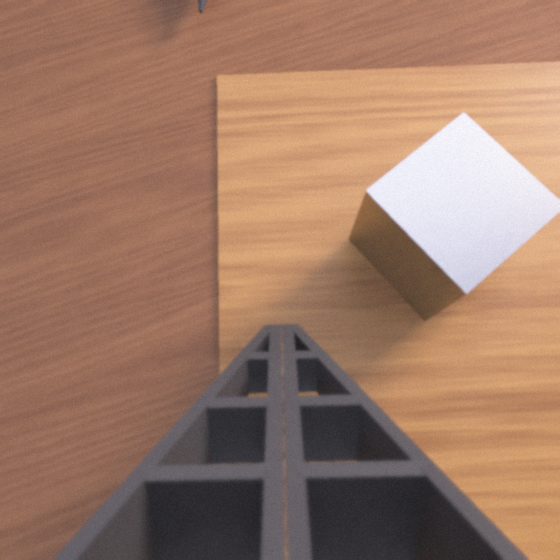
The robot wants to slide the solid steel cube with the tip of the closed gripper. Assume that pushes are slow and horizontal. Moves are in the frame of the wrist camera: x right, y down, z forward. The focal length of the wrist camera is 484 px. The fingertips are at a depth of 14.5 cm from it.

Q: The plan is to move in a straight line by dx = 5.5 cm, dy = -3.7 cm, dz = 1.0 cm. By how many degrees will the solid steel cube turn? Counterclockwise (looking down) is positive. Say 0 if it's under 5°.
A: 0

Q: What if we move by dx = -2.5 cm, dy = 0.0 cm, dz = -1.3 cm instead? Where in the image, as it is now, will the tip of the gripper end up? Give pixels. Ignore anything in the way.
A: [189, 338]

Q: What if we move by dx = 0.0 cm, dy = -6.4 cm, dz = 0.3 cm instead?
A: [281, 121]

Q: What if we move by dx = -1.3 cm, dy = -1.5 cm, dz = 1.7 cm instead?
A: [241, 283]
